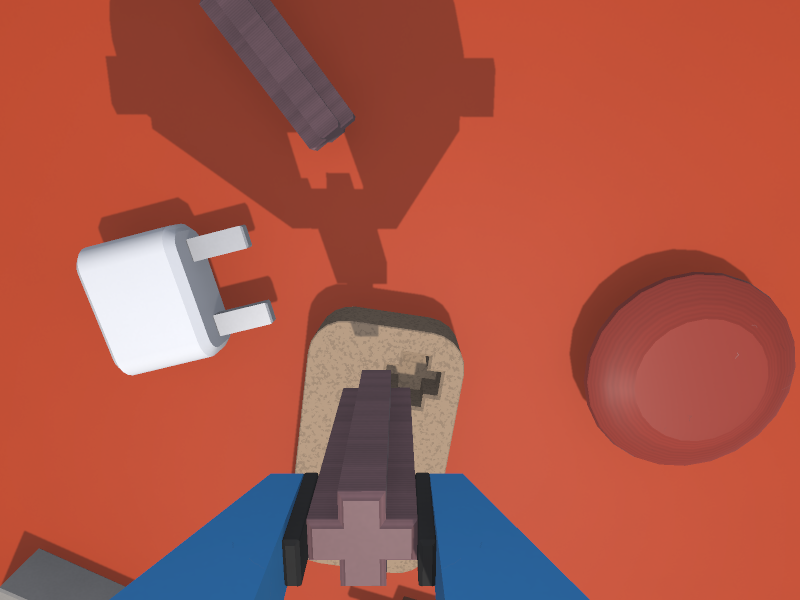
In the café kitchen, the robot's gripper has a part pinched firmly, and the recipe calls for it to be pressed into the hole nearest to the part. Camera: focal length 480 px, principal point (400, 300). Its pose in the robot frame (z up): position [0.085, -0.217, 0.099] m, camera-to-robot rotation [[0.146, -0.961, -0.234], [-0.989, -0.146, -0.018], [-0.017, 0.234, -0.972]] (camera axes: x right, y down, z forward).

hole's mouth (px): (412, 381)
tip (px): (377, 399)
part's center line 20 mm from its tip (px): (372, 446)
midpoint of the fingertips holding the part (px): (367, 490)
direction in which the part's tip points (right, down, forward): [0.00, -0.22, 0.97]
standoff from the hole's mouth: 27.7 mm
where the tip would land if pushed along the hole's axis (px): (383, 355)
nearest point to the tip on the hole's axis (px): (413, 430)
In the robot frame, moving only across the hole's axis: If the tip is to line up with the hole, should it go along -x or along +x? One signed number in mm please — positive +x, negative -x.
-6.3
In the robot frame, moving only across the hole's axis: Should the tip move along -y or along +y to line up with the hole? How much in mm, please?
9.1 mm -y
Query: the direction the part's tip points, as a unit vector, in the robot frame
[-0.01, 0.02, -1.00]
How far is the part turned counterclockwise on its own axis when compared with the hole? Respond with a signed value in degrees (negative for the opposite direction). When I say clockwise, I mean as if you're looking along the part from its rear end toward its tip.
8.4
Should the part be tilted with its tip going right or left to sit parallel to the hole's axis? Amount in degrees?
1.1° right
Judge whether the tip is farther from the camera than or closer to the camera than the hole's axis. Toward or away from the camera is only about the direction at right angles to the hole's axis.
closer
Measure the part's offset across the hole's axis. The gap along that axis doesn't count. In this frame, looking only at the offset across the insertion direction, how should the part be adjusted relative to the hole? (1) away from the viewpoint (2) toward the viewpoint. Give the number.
1
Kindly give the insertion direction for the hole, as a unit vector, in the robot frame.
[0.00, 0.00, -1.00]
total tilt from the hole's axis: 1.2°
